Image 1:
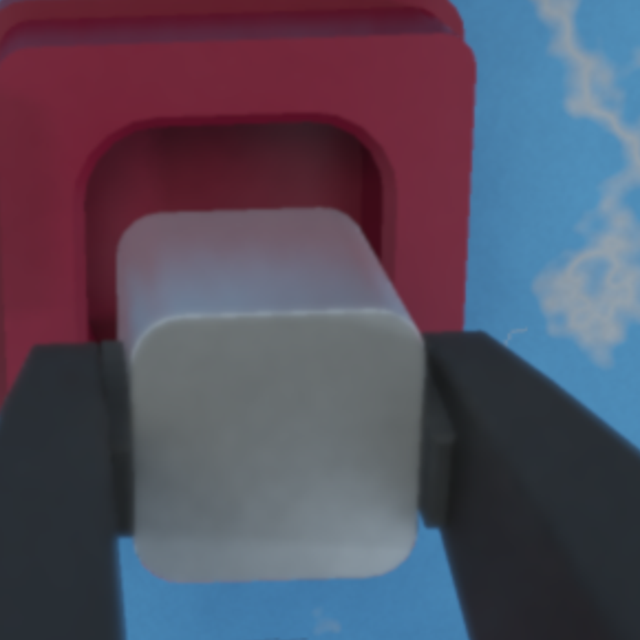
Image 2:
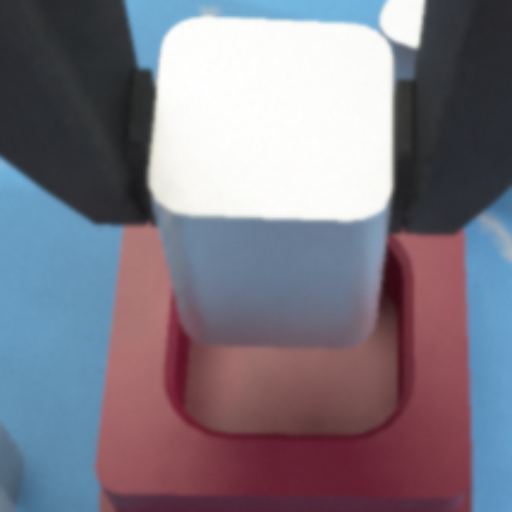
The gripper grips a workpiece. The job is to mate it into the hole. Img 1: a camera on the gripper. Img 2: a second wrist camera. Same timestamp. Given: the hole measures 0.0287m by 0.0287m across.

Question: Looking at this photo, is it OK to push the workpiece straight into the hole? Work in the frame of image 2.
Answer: Yes. It's lined up and straight, so push it straight in.

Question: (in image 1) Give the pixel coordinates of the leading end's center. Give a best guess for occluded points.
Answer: (240, 328)

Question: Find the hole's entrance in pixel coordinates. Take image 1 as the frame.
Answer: (234, 273)

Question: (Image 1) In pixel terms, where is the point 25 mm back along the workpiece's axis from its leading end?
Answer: (270, 431)

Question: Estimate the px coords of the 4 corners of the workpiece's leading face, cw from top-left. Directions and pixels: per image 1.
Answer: (115, 213), (365, 205), (358, 437), (120, 445)

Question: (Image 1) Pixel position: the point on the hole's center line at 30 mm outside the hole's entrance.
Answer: (267, 378)

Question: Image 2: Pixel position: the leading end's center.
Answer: (281, 260)

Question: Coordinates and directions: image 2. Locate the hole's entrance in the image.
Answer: (292, 322)

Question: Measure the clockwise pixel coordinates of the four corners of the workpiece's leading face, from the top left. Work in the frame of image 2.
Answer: (192, 175), (376, 182), (375, 350), (177, 345)

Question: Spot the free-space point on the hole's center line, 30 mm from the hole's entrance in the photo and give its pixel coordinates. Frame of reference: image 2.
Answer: (288, 203)

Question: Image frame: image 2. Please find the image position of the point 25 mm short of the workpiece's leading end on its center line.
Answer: (275, 138)

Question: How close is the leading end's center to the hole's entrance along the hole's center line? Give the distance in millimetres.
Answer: 17 mm

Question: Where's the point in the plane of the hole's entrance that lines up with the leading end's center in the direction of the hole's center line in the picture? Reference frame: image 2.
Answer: (284, 322)

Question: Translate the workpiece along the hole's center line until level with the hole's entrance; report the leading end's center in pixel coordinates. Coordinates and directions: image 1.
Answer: (223, 273)
